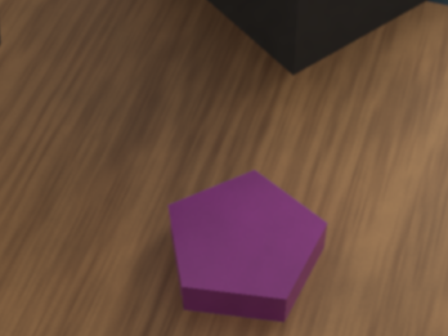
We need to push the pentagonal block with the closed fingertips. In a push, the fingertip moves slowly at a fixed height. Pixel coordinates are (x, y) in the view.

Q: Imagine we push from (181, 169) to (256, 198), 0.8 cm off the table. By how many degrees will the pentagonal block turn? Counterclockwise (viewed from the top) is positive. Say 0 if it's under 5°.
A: -21
